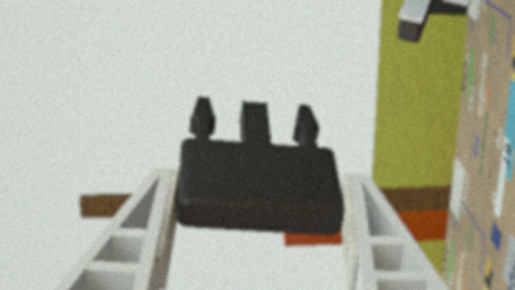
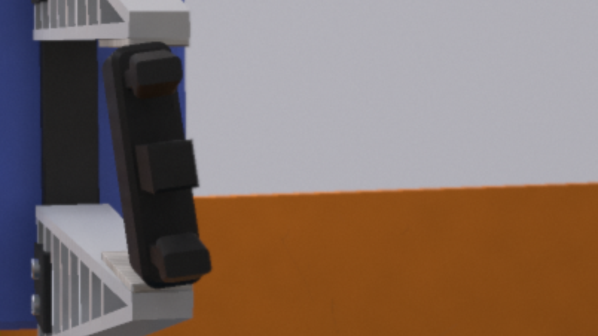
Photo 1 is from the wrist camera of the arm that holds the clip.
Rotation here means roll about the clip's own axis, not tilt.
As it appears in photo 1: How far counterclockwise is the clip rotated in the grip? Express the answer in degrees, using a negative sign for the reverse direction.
-7
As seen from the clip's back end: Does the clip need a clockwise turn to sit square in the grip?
no
